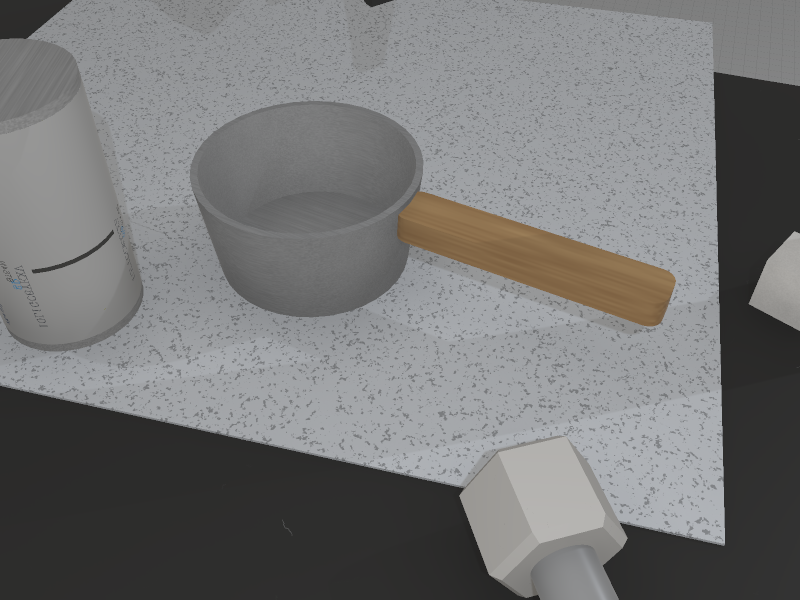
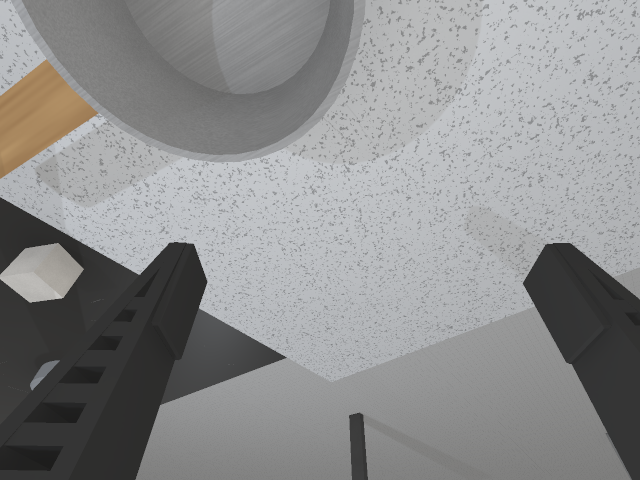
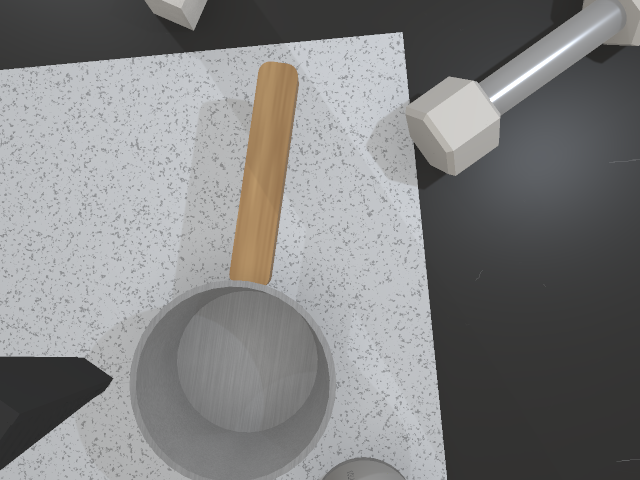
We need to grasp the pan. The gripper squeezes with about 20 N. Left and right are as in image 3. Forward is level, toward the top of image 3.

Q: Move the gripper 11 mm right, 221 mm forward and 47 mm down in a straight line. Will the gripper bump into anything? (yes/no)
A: no
